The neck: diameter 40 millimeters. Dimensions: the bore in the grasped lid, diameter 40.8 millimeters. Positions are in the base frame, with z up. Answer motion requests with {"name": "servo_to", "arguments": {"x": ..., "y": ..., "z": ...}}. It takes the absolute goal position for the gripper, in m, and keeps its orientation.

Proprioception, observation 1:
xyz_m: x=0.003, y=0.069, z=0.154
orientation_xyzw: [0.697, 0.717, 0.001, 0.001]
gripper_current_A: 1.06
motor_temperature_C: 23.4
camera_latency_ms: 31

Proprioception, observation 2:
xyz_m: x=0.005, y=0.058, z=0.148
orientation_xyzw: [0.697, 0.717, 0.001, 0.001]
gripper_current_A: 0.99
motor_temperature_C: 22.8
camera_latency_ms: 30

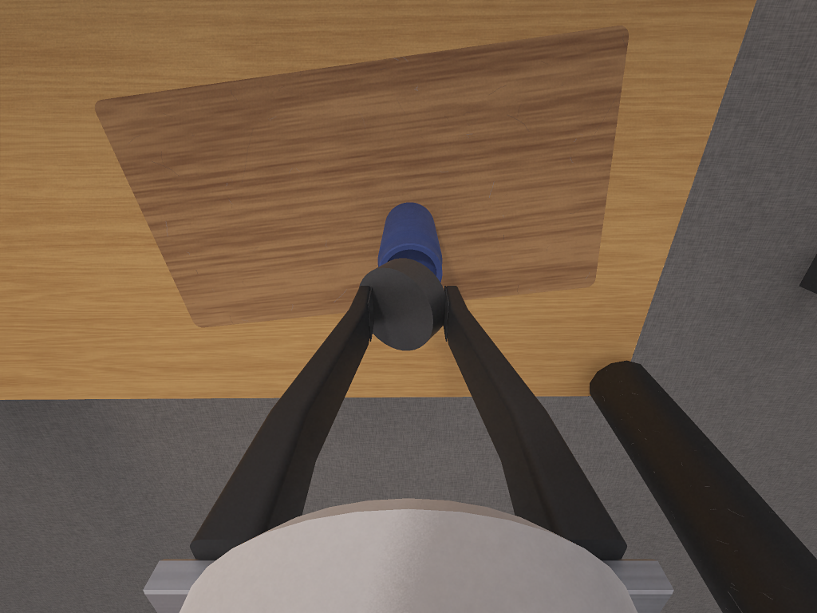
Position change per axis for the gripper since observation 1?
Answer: x=0.002, y=-0.011, z=-0.006
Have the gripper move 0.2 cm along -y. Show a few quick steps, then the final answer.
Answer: Now at x=0.005, y=0.058, z=0.148
Move by x=0.000, y=-0.002, z=0.000
x: 0.005 + 0.000 = 0.005
y: 0.058 - 0.002 = 0.056
z: 0.148 + 0.000 = 0.148
So: {"name": "servo_to", "arguments": {"x": 0.005, "y": 0.056, "z": 0.148}}
